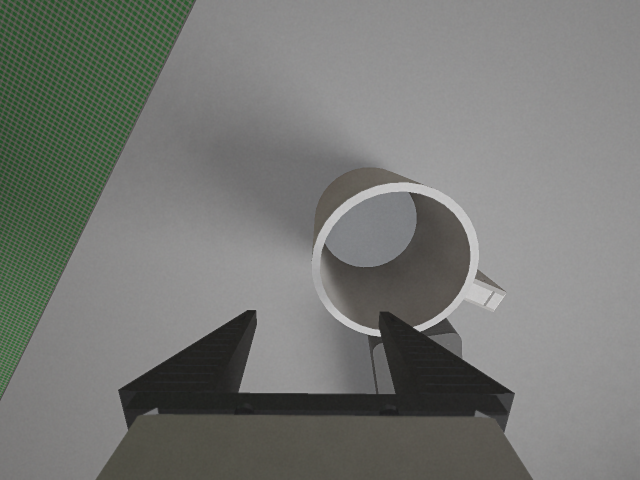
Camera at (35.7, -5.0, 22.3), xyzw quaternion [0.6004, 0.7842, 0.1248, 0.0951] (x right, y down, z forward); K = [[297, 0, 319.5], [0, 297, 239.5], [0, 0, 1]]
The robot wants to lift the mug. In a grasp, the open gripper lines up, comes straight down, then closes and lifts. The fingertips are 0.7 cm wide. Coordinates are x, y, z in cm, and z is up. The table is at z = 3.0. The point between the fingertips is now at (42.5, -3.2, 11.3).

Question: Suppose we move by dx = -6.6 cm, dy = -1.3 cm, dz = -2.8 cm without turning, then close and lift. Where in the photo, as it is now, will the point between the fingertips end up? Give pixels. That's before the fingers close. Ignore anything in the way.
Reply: (329, 151)

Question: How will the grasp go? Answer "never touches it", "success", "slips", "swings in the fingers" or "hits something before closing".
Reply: never touches it

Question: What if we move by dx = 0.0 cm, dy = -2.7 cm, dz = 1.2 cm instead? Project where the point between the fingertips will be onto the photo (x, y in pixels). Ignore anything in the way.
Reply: (249, 318)
